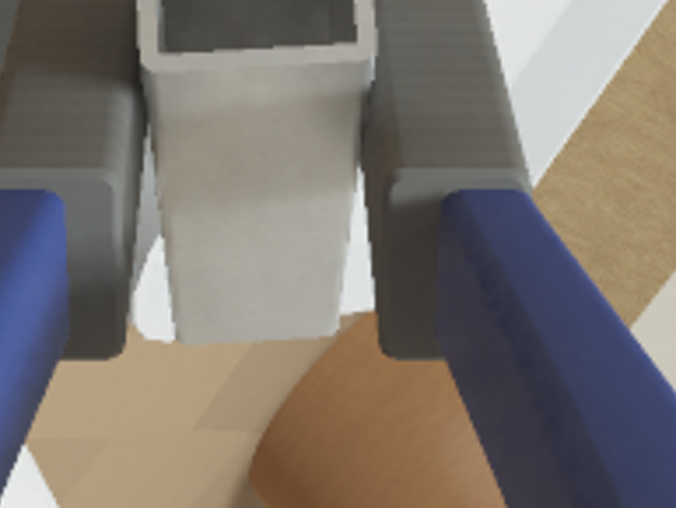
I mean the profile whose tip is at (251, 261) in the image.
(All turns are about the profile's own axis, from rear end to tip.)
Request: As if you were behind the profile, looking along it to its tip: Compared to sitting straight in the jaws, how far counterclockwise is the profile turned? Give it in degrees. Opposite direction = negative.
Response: 4
